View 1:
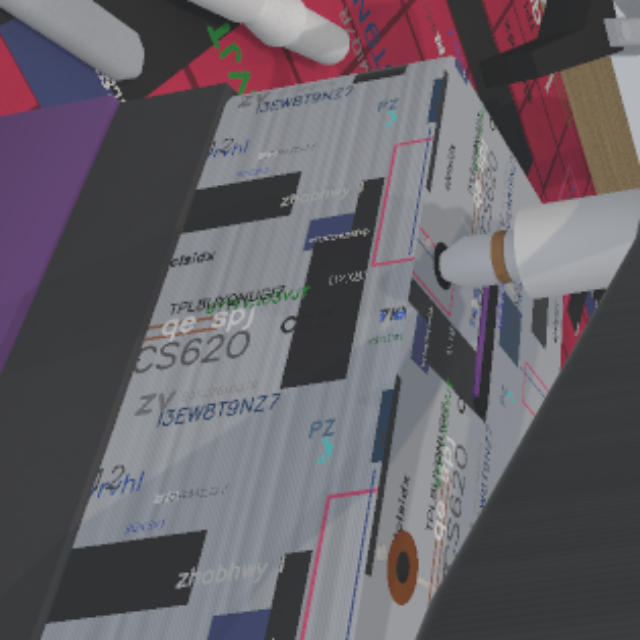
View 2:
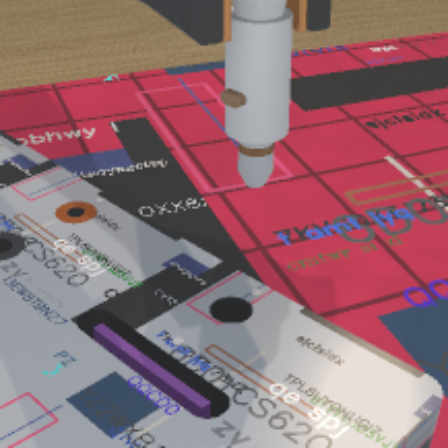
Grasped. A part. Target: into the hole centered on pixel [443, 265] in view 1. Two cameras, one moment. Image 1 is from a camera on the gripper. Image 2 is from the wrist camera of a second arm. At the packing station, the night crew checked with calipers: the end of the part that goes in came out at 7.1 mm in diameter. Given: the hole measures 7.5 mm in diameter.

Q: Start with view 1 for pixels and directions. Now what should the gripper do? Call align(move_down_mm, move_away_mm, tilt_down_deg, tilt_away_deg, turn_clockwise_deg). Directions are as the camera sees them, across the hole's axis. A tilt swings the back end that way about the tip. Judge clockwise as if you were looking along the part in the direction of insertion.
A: align(-0.1, 27.2, 0, 0, 0)
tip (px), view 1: [445, 266]
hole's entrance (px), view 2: [231, 309]
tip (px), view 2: [255, 183]
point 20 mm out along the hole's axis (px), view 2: [233, 217]
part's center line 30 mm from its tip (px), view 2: [258, 44]
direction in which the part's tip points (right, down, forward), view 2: [0.02, 0.92, 0.40]
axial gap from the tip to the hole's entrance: 12 mm
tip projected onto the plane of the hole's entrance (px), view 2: [253, 230]
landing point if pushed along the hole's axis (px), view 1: [366, 279]
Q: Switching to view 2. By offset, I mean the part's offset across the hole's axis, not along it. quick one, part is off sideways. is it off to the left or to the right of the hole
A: to the right
